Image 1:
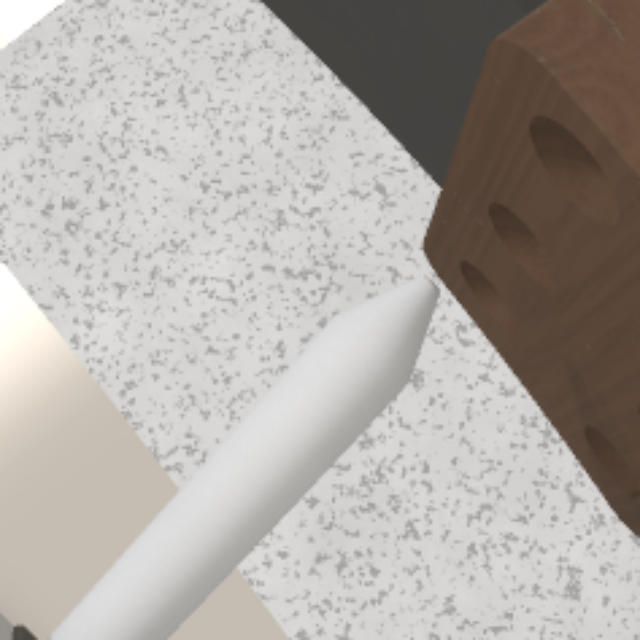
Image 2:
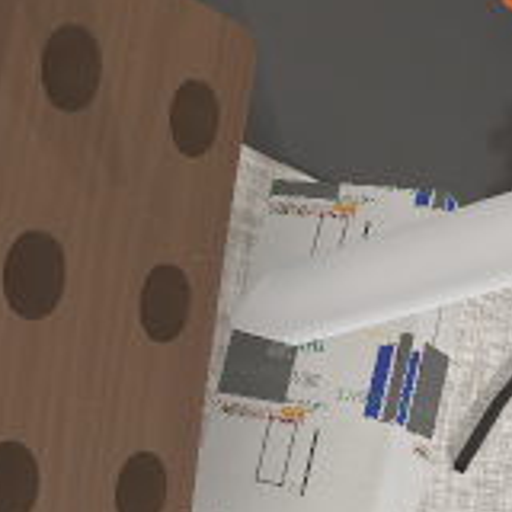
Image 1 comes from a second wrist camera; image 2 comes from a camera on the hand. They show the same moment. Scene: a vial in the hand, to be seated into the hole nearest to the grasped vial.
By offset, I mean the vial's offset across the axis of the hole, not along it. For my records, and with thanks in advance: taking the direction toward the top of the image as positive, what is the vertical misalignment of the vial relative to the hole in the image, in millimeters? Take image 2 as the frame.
-1.0 mm
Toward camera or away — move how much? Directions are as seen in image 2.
2.9 mm toward the camera.
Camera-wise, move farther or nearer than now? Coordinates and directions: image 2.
Nearer
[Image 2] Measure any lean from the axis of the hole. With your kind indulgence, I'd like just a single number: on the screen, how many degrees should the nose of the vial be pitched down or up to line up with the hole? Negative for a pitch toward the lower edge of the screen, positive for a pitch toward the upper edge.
+17°
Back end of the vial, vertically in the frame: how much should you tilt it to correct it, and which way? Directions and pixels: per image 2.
17°, down
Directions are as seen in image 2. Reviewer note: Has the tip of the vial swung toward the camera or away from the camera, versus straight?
The tip has swung 9° away from the camera.
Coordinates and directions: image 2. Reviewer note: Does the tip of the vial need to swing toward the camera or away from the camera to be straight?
The tip needs to swing 9° toward the camera.
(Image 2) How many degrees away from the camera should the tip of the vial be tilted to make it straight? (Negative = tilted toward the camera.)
-9°
